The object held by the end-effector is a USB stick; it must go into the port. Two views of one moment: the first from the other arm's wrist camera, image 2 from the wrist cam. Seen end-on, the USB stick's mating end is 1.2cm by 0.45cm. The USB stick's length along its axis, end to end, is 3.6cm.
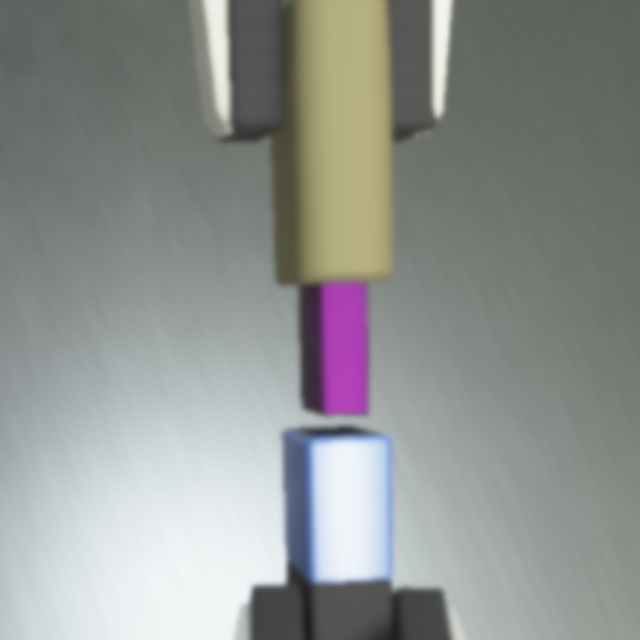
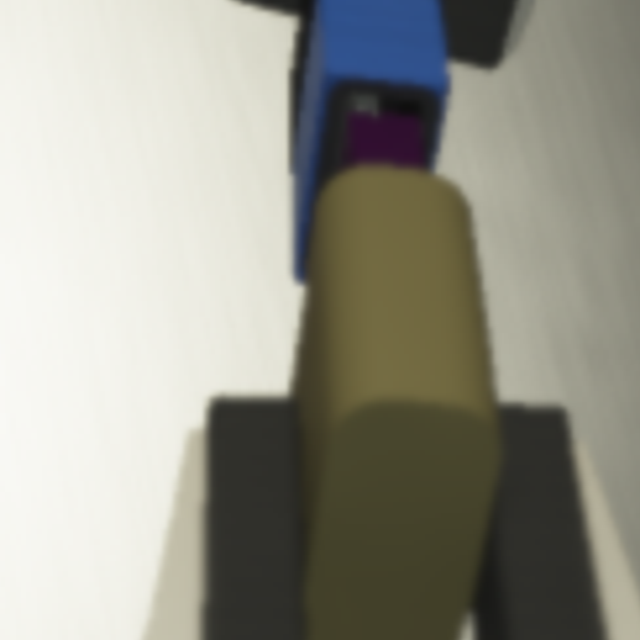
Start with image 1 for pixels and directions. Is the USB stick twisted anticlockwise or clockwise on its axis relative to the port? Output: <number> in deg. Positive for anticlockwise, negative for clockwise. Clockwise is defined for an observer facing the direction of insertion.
0

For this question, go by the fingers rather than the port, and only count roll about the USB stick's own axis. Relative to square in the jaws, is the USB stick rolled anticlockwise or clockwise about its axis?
clockwise

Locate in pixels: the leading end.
(334, 412)

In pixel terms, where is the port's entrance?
(333, 431)

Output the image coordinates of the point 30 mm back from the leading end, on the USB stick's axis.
(327, 80)

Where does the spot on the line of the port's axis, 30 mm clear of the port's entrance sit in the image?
(327, 101)

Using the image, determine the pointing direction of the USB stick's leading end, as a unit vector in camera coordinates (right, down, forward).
[0.03, 0.98, 0.21]

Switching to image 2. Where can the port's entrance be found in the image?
(370, 186)

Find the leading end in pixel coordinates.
(370, 199)

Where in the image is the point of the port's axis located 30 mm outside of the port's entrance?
(391, 460)

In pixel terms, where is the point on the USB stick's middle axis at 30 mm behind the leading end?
(392, 479)

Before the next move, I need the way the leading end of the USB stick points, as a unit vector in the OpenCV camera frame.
[-0.02, -0.56, 0.83]

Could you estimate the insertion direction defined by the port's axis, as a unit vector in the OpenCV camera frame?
[-0.02, -0.56, 0.83]

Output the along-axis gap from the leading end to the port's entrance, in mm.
1.8 mm

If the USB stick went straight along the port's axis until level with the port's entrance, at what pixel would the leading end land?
(369, 185)

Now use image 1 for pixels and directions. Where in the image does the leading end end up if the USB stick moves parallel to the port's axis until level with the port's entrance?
(334, 431)
